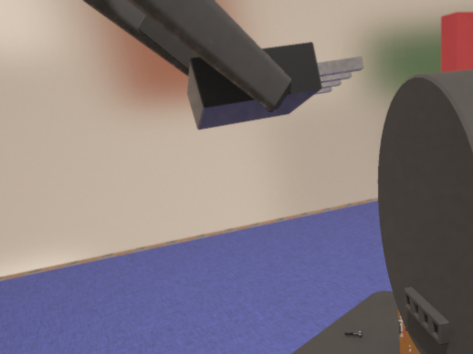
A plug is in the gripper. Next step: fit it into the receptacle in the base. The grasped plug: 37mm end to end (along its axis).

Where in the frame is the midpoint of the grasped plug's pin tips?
(344, 76)
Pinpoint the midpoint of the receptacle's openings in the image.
(420, 314)
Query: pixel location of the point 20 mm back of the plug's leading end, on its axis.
(266, 88)
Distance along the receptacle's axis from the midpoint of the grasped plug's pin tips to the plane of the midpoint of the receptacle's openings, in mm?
18.8 mm
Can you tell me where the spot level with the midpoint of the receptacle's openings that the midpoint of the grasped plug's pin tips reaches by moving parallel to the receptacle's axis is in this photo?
(414, 70)
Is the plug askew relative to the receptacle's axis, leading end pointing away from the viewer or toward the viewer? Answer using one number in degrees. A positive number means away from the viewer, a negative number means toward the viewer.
6
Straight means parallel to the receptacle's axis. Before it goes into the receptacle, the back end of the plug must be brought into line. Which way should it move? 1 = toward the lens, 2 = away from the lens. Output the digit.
2
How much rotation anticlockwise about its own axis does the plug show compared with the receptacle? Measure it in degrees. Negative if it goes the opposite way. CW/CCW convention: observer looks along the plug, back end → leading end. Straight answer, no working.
8
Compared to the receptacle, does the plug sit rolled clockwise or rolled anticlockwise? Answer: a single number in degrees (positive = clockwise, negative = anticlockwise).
-8
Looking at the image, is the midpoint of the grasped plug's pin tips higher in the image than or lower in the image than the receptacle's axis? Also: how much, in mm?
68.0 mm higher
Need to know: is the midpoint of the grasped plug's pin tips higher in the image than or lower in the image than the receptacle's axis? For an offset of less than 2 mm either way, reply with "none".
higher
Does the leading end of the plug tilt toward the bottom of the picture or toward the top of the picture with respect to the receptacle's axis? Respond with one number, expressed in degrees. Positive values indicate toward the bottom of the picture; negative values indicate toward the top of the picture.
-5
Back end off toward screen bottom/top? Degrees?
Toward screen bottom, 5°
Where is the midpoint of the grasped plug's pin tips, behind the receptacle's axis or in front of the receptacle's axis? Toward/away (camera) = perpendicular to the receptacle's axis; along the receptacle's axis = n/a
in front
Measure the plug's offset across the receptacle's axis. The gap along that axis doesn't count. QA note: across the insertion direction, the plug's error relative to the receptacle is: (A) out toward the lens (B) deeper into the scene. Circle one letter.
A
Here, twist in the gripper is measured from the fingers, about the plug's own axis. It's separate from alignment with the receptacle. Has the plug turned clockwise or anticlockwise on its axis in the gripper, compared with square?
anticlockwise
